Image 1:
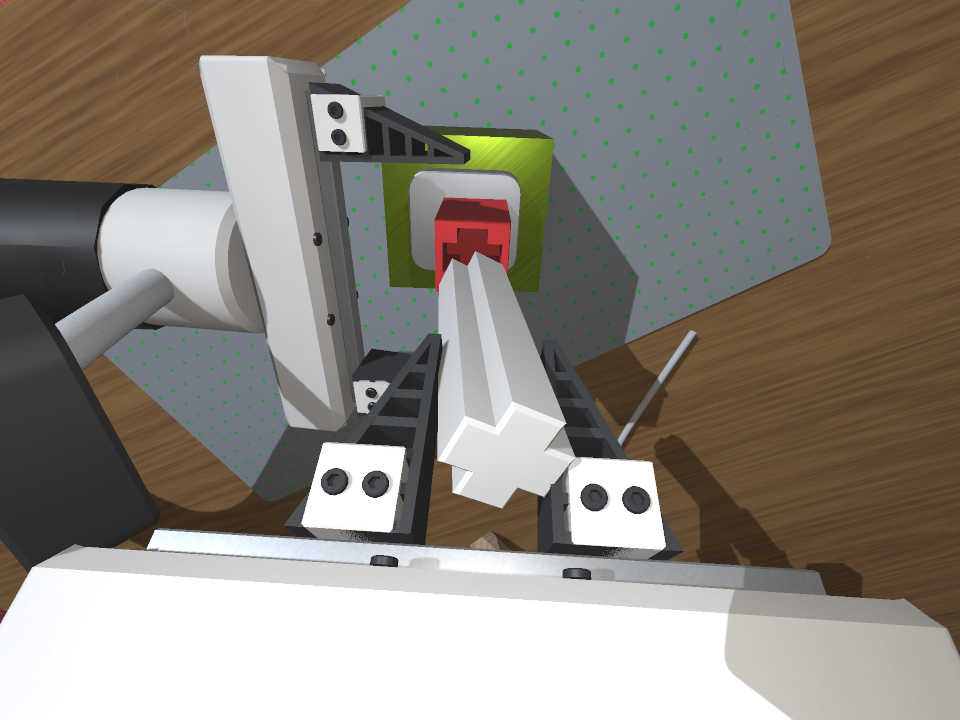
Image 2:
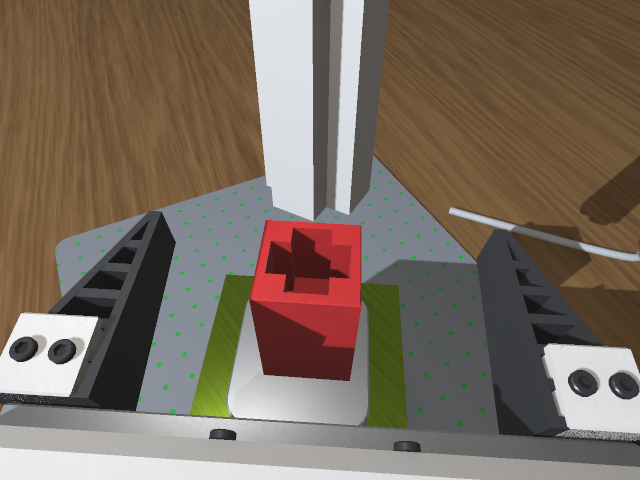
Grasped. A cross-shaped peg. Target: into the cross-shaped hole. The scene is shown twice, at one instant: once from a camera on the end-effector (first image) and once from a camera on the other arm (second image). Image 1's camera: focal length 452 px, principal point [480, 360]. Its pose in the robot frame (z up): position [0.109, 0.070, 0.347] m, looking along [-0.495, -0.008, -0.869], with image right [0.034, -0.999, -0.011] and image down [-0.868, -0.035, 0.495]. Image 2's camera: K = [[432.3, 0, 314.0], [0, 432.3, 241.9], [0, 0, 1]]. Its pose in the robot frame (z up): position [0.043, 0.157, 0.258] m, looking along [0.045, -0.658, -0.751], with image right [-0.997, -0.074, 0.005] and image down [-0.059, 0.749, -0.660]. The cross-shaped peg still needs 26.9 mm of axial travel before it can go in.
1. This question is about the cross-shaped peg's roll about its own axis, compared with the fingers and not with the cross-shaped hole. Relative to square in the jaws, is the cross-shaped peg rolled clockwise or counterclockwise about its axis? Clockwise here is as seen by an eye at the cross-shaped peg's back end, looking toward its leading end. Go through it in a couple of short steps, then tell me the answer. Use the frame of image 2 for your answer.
Across its leading end, its midline runs from [281, 178] to [356, 203]
Square in the fingers, that would run from [275, 188] to [360, 192]
So it's rolled about 26° clockwise
So: clockwise

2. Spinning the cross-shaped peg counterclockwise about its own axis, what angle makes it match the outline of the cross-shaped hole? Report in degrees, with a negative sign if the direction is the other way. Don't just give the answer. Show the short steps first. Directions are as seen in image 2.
Across its leading end, its midline runs from [281, 178] to [356, 203]
Matched to the cross-shaped hole, that would run from [275, 188] to [360, 192]
So it's rolled about 26° clockwise
So: 26

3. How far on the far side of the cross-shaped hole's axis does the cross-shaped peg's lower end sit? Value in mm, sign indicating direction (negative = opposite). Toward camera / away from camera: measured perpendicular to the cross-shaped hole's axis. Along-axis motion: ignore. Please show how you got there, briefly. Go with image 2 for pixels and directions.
Image 2: leading end at [317, 190], cross-shaped hole at [309, 259]
Image 1: leading end at [474, 285], cross-shaped hole at [471, 258]
Let g be the gap along the axis, d the offset away from image 2's camera, and s the offset to the right in image 2
s ≈ 2.2 mm
In image 2 it looks 18.0 mm out along the axis: 0.63 g + 0.78 d - 0.01 s = 18.0
In image 1 it looks 1.7 mm across the axis (right is positive): 0.99 d + 0.13 s = 1.7
Solving: g = 26.8 mm, d = 1.4 mm
So: 1.4

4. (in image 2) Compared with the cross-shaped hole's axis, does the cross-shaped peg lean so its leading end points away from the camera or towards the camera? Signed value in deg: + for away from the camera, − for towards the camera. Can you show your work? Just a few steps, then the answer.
Leading end at [317, 190]
30 mm back along its center line: [318, 78]
If it were straight, that would be at [319, 83]
The difference has a component of 6.2 px away from the camera
At about 2.37 px/mm, that's 6.2 / 2.37 = 2.6 mm
Its back end leans asin(2.6 / 30) = 5° that way, so its leading end points towards the camera
So: -5

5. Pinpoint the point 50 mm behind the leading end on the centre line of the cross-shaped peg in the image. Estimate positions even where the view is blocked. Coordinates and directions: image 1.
[485, 344]

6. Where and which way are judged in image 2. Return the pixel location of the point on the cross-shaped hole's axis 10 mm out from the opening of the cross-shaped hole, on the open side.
[309, 237]

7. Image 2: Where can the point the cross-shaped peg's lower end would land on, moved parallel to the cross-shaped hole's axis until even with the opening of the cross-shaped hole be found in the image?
[316, 255]

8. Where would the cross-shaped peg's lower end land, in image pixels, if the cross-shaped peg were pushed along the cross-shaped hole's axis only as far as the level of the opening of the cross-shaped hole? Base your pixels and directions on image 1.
[475, 263]
